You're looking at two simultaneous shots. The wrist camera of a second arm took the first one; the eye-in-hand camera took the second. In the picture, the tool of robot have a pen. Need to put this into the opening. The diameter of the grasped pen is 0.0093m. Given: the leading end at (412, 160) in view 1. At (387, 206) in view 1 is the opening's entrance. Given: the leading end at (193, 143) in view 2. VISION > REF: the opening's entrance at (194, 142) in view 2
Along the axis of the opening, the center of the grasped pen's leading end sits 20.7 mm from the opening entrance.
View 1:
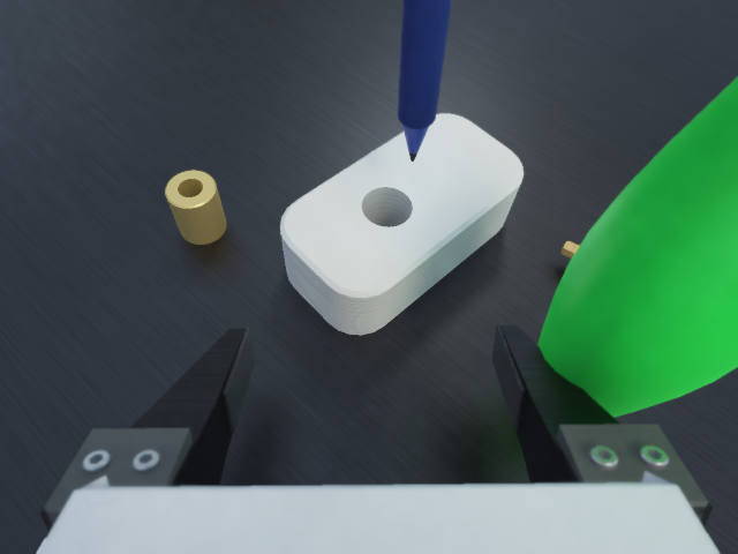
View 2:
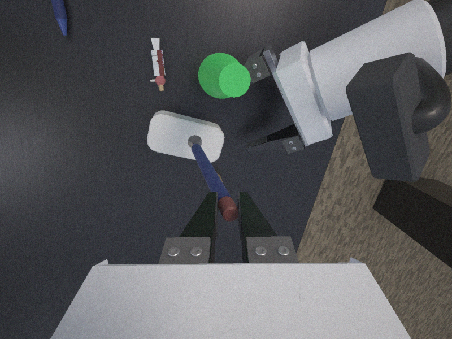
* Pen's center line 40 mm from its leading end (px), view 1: (424, 34)
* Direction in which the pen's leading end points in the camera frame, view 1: [0.01, 0.45, 0.90]
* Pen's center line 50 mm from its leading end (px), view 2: (202, 161)
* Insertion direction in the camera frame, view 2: [-0.16, -0.39, 0.91]
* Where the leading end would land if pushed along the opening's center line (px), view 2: (192, 137)
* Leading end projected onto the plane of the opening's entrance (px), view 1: (404, 209)
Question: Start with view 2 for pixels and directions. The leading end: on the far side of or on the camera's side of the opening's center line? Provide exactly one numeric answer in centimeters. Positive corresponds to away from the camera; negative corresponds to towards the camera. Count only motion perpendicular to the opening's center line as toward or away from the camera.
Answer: -0.50
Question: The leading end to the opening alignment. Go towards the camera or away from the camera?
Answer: Away
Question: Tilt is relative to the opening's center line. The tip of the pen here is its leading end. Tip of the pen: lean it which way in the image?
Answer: Right
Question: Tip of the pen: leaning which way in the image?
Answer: Left
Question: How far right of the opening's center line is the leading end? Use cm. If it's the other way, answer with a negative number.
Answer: -0.16
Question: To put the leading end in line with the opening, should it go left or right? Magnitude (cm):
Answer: Right, 0.16 cm
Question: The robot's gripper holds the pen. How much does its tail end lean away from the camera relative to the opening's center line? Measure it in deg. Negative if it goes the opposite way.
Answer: 1
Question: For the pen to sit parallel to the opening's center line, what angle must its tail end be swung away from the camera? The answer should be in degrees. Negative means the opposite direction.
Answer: -1
